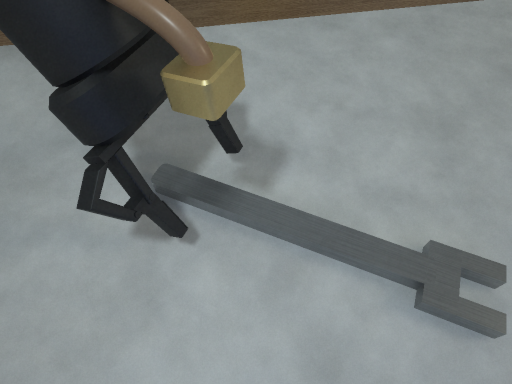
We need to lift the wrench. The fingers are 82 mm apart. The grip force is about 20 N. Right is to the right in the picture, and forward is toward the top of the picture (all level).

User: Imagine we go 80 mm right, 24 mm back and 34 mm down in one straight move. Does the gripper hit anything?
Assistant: Yes
